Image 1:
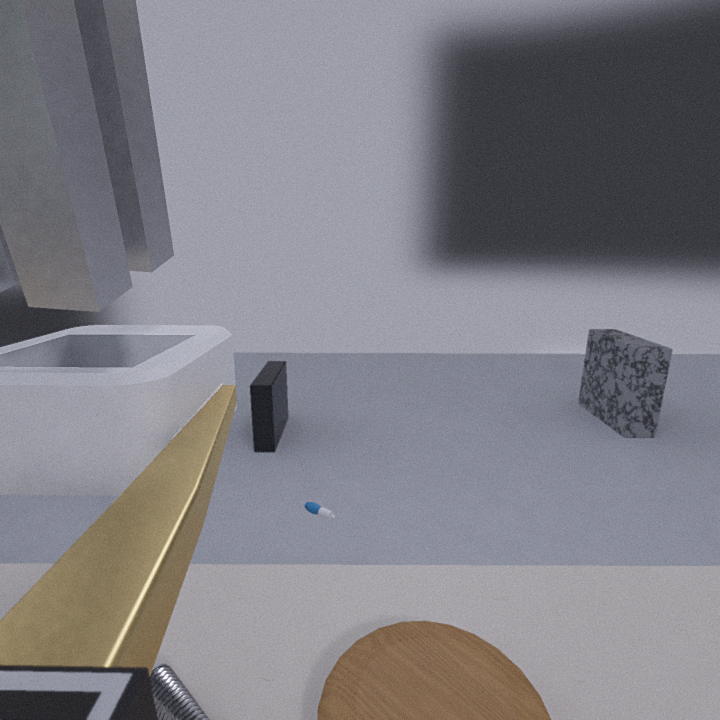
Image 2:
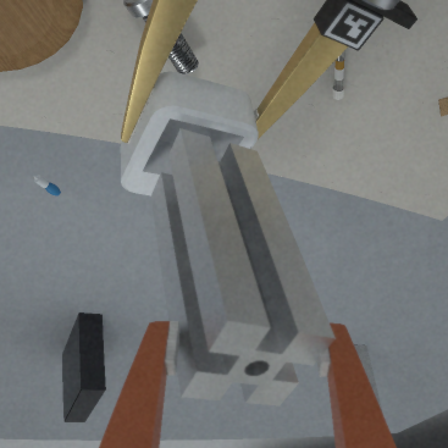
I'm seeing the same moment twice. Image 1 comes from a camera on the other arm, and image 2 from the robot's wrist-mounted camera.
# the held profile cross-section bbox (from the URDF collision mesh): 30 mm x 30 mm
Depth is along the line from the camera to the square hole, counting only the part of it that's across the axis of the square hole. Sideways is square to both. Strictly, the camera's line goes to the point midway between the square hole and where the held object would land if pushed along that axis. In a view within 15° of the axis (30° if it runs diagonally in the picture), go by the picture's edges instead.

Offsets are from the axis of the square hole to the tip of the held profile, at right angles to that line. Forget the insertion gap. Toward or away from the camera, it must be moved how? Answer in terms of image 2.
Away from the camera
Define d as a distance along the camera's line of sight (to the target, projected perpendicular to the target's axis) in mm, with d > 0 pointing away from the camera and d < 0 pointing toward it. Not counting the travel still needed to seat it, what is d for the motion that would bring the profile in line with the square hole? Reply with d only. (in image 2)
5.5
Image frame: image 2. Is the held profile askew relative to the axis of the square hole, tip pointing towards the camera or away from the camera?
Away
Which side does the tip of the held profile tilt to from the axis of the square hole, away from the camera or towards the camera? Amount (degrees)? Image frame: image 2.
Away, 16°
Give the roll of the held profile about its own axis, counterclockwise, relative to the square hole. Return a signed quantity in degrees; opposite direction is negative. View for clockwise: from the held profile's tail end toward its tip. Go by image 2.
-1
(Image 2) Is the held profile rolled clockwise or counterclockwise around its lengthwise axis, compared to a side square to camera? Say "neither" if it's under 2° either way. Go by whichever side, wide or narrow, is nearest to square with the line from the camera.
Clockwise
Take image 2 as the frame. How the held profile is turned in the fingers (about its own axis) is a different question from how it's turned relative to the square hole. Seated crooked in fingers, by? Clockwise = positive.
+25°
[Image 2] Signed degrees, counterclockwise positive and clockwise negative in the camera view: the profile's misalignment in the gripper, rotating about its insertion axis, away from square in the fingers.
-25°
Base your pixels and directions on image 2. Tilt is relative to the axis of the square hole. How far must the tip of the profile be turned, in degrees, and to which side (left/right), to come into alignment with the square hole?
4 degrees, right
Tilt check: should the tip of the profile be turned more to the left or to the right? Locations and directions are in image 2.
right
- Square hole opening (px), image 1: (96, 348)
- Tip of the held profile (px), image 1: (61, 273)
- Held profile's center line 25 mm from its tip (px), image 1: (17, 119)
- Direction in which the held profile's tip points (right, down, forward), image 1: [-0.06, 0.86, 0.51]
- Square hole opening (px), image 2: (192, 153)
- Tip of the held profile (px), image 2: (203, 173)
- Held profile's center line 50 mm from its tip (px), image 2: (228, 263)
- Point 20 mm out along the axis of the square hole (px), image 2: (196, 193)
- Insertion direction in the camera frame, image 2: [-0.14, -0.92, 0.37]
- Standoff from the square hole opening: 15.5 mm
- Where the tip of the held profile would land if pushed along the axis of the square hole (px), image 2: (199, 143)
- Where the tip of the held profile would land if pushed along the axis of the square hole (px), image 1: (75, 355)
